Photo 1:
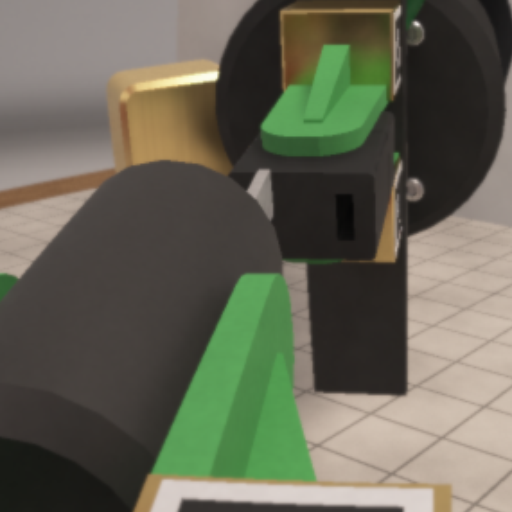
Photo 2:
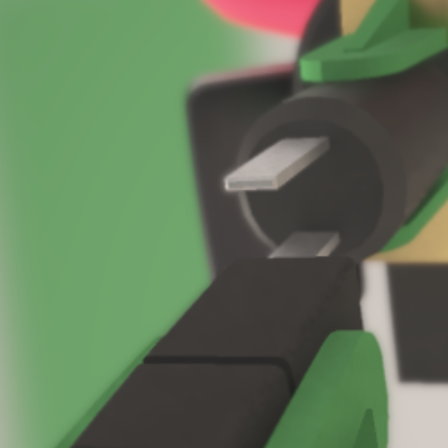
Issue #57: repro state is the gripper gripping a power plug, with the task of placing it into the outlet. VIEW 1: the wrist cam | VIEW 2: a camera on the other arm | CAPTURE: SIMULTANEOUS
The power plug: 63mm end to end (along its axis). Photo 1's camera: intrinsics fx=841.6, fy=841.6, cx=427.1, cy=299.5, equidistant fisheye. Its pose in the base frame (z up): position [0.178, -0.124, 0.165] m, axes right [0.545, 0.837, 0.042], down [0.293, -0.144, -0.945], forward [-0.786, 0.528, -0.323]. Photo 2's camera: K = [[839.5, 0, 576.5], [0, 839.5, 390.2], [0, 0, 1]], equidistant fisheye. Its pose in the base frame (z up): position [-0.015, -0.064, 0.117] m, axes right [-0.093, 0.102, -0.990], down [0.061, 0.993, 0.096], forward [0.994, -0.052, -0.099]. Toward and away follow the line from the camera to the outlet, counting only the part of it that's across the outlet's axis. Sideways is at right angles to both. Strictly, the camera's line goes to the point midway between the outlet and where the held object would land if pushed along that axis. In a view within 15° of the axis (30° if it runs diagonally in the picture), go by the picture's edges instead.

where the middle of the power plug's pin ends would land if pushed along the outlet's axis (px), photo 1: (238, 166)
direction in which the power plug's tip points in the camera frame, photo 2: [-0.06, 0.50, -0.86]
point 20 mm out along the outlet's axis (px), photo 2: (356, 271)
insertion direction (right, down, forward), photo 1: [0.05, -0.48, 0.88]
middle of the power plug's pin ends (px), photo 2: (257, 238)
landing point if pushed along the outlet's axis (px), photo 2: (222, 276)
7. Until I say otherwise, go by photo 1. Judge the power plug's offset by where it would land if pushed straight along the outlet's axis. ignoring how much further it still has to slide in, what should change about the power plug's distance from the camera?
make it farther
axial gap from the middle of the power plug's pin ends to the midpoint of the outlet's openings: 9.9 mm
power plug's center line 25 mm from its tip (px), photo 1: (166, 282)
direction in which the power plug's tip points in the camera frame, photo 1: [0.01, -0.50, 0.87]
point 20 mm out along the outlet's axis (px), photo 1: (272, 280)
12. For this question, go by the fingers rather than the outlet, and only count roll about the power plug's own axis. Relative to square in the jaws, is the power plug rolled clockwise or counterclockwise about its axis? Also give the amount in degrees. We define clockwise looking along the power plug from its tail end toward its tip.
0 deg
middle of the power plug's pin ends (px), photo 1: (219, 191)
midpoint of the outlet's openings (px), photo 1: (301, 216)
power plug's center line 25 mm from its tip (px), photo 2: (329, 175)
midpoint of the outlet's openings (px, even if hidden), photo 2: (305, 353)
